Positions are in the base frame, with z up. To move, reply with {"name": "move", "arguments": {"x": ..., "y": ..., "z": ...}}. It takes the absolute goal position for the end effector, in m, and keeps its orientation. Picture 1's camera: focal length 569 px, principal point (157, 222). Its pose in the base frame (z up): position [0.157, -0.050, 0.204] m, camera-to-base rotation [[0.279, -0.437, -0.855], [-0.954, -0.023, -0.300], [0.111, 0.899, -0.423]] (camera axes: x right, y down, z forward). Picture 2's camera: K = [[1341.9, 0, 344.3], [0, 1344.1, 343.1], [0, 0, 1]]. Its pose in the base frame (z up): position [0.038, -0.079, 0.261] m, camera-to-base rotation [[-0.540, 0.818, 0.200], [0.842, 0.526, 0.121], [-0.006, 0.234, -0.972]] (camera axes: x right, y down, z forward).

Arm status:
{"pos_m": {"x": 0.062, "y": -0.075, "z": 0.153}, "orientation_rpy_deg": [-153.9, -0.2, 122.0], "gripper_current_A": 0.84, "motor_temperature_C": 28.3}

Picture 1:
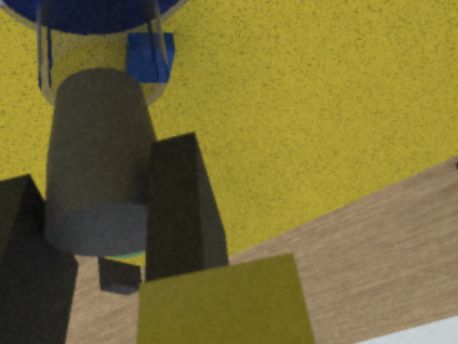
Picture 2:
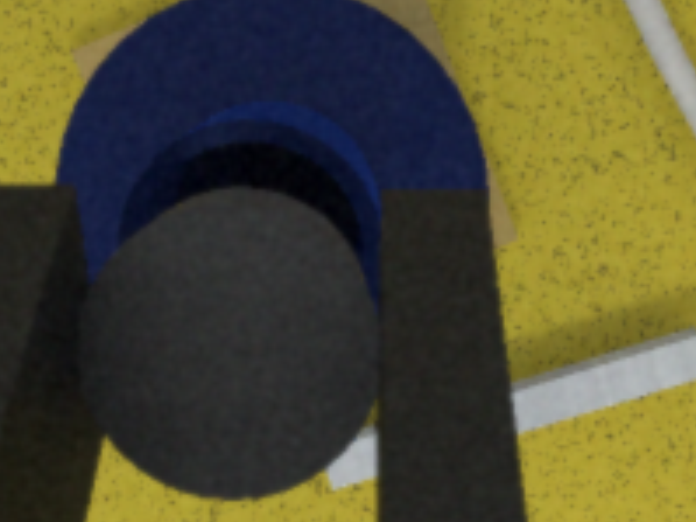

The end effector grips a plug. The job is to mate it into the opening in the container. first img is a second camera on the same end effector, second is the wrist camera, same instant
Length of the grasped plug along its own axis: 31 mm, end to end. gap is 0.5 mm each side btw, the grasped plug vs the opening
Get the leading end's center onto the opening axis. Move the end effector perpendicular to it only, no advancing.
{"name": "move", "arguments": {"x": 0.061, "y": -0.077, "z": 0.153}}
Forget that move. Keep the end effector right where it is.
{"name": "move", "arguments": {"x": 0.062, "y": -0.075, "z": 0.153}}
